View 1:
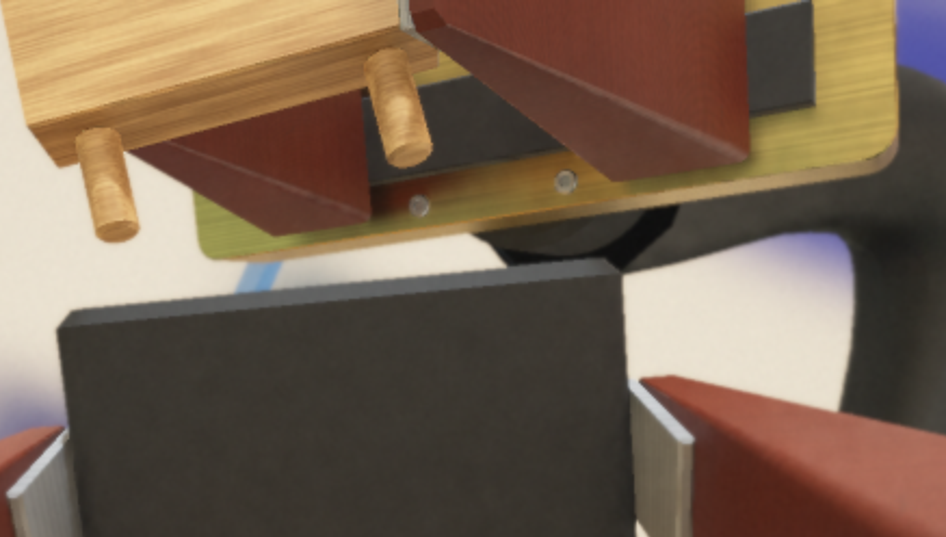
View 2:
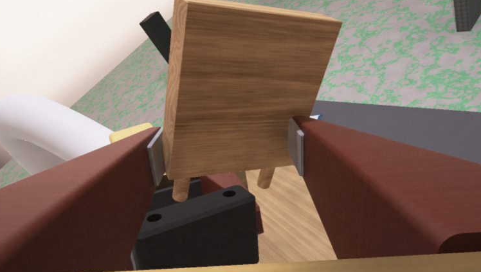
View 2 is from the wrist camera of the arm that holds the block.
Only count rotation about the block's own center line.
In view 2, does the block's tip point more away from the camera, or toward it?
Away

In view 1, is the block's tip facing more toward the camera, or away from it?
Toward

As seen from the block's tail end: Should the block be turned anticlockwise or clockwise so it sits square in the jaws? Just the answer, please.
Clockwise

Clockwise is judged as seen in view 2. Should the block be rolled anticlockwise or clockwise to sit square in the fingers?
Clockwise

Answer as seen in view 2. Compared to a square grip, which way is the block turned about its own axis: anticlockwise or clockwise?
Anticlockwise

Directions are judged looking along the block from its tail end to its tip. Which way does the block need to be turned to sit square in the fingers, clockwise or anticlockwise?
Clockwise
